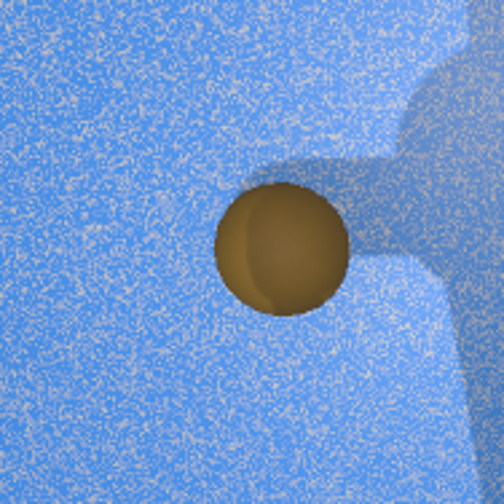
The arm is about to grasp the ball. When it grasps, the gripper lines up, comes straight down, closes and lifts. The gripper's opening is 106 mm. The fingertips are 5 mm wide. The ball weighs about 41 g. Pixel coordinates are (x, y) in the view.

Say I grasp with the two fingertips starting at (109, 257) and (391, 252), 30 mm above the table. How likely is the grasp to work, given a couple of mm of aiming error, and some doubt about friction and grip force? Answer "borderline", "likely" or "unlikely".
likely
